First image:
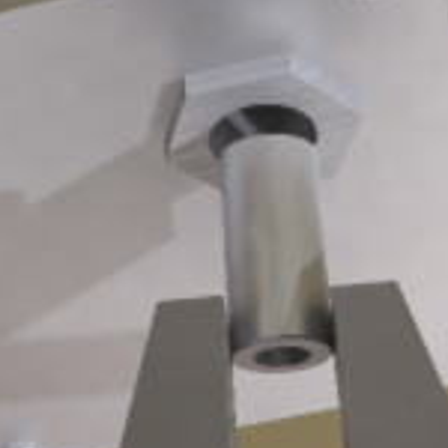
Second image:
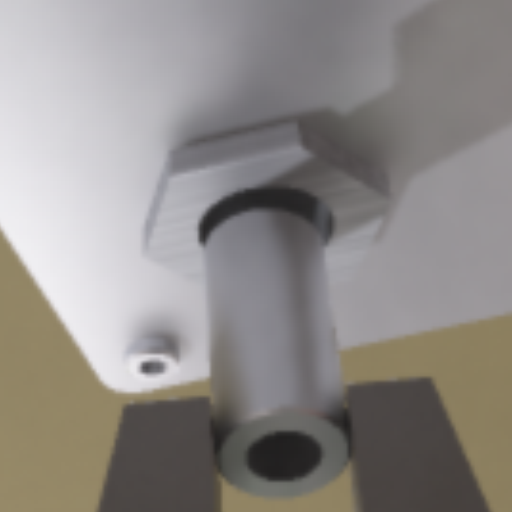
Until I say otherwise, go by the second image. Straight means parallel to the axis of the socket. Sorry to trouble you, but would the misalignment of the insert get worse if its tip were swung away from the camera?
Yes

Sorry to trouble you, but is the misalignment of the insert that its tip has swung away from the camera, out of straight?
Yes
